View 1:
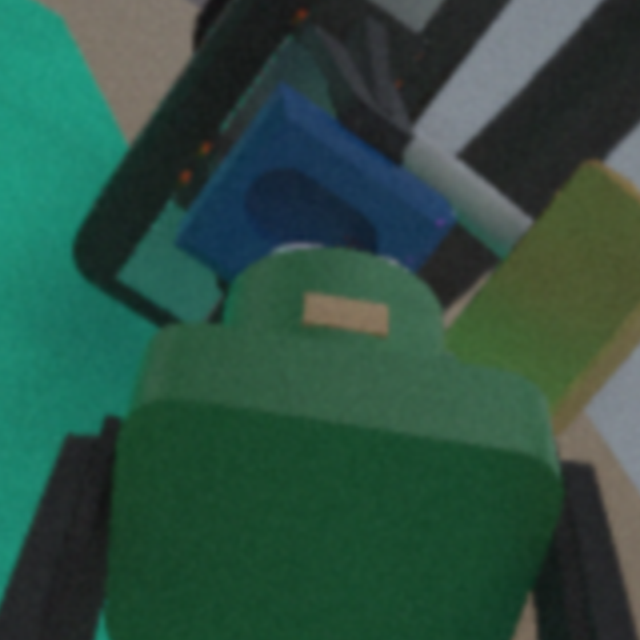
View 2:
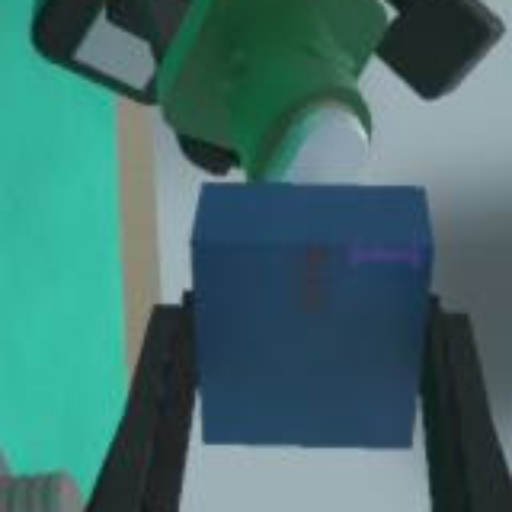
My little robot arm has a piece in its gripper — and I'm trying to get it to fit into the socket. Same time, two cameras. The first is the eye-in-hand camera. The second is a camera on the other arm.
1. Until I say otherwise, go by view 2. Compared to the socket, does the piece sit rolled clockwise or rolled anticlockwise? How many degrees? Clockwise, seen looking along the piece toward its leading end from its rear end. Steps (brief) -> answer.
Across its leading end, its midline runs from x=289, y=227 to x=349, y=127
Matched to the socket, that would run from x=317, y=230 to x=320, y=123
So it's rolled about 27° anticlockwise
=> 27 deg anticlockwise

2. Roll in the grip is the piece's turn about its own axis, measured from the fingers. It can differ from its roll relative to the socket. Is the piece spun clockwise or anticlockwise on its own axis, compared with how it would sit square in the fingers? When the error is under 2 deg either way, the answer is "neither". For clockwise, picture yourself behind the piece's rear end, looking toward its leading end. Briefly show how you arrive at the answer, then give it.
Across its leading end, its midline runs from x=289, y=227 to x=349, y=127
Square in the fingers, that would run from x=283, y=224 to x=355, y=130
So it's rolled about 7° clockwise
=> clockwise

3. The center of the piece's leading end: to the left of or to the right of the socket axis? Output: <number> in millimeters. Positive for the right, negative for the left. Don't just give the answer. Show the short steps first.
Leading end at x=318, y=178, socket at x=316, y=287
Gap along the axis ≈ 25.6 mm
Pushed straight in, it lands at x=317, y=270
Its miss has a component of 0.8 px to the right
Scale that way ≈ 7.46 px/mm
Offset = 0.8 / 7.46 = 0.1 mm
=> 0.1

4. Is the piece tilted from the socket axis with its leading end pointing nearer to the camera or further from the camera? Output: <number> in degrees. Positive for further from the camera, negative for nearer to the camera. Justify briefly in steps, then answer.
Leading end at x=318, y=178
50 mm back along its center line: x=266, y=45
If it were straight, that would be at x=319, y=57
The difference has a component of 14.2 px nearer to the camera
At about 4.68 px/mm, that's 14.2 / 4.68 = 3.0 mm
Its rear end leans asin(3.0 / 50) = 3° that way, so its leading end points further from the camera
=> 3

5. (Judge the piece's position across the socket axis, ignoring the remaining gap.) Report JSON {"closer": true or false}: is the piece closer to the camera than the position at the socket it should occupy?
{"closer": true}

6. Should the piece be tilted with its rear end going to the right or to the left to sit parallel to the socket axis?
right

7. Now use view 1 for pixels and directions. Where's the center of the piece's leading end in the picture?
x=337, y=286

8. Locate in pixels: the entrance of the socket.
x=311, y=225

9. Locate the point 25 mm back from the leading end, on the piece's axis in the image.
x=331, y=397

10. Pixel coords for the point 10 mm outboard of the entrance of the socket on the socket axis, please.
x=314, y=243

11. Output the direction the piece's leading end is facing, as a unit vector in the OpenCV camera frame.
[0.09, -0.63, 0.77]

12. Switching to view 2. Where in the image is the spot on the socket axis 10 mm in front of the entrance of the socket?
x=317, y=247

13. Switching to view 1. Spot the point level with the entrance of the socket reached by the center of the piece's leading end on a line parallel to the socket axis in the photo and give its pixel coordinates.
x=327, y=235

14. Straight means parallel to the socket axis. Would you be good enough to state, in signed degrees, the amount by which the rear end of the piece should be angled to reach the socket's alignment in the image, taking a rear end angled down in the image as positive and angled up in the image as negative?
-12°
